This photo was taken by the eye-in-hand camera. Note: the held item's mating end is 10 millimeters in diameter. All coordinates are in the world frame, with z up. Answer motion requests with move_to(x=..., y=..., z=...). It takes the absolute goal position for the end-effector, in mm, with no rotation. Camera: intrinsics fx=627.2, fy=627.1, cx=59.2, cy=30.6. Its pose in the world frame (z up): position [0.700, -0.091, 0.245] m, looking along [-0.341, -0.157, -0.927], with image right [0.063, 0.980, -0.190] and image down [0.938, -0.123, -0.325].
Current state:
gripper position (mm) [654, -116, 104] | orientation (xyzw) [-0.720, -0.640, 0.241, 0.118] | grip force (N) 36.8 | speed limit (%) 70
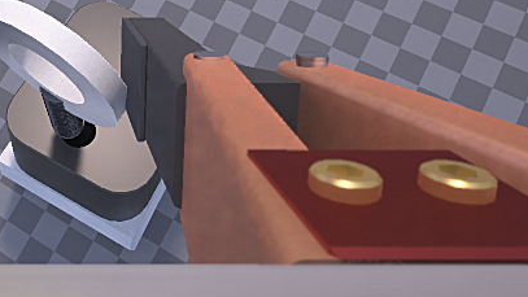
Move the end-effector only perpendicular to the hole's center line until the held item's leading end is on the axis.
move_to(x=654, y=-113, z=104)
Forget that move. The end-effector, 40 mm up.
move_to(x=654, y=-116, z=144)
